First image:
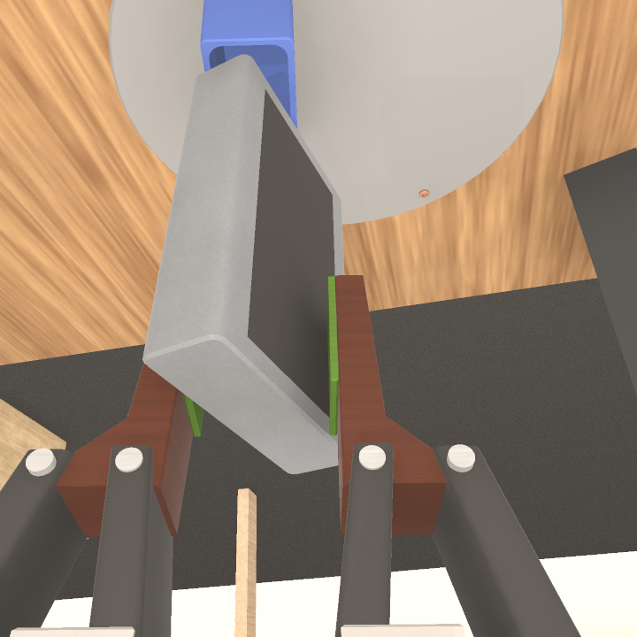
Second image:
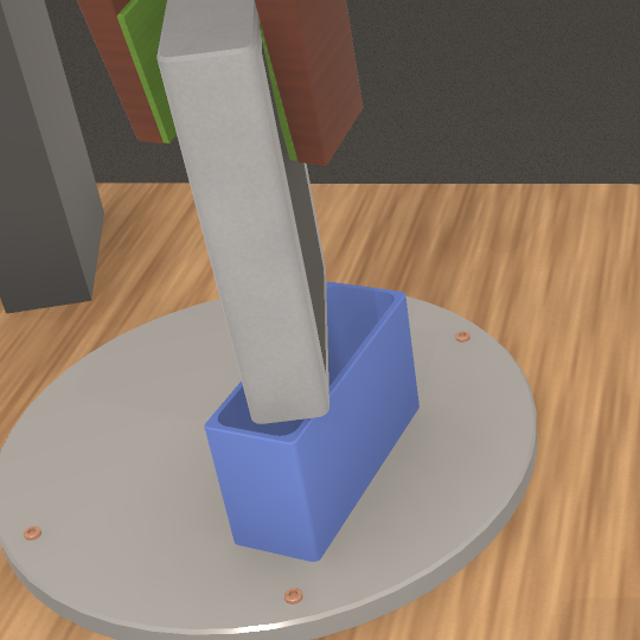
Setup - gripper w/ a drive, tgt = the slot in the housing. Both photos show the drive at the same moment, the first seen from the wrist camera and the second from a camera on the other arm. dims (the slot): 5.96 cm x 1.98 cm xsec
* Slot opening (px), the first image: (257,138)
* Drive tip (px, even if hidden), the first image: (274,146)
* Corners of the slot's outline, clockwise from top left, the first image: (206,46), (287,44), (295,207), (234,209)
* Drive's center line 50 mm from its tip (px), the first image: (267,280)
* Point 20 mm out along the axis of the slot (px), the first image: (256,190)
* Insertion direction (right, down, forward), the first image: [-0.04, -0.85, 0.53]
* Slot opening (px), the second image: (310,354)
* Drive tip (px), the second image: (291,340)
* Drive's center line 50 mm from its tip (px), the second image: (250,155)
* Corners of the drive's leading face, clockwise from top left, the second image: (260,274), (323,266), (327,416), (254,425)
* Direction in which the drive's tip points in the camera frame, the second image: [0.09, 0.72, 0.68]
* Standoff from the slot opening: 2.9 mm
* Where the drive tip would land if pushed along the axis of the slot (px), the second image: (293,350)
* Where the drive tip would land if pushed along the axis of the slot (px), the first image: (274,139)

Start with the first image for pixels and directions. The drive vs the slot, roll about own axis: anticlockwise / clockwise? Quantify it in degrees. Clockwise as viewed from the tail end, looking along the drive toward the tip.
Anticlockwise, 26°

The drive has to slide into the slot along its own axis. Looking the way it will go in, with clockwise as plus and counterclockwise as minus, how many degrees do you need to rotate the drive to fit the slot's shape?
+26°

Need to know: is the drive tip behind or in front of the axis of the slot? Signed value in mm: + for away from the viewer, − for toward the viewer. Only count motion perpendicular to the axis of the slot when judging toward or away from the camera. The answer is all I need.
0.3

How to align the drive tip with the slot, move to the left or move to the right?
Left

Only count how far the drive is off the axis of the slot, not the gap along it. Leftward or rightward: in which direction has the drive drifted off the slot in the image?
Rightward

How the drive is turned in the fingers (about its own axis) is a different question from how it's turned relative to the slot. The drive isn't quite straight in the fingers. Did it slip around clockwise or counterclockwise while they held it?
It slipped around counterclockwise, 26 degrees.

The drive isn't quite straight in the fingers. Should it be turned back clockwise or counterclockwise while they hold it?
It should be turned back clockwise, 26 degrees.

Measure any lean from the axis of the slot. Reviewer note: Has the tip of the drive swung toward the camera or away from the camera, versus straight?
The tip has swung 5° away from the camera.

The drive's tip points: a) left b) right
b

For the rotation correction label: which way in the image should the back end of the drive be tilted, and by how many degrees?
Right, 2°

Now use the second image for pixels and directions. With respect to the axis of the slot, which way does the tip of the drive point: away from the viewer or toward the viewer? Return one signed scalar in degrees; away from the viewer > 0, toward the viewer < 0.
5

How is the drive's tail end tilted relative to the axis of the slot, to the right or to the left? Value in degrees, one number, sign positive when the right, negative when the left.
-1
